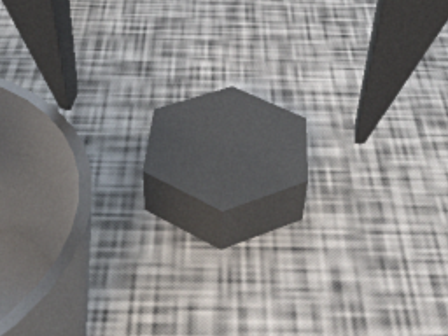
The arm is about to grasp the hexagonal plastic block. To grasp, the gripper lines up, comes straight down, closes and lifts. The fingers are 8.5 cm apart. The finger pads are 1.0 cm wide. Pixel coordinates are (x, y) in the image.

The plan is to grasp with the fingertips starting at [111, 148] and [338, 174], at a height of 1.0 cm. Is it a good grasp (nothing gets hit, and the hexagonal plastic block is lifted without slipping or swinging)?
Yes
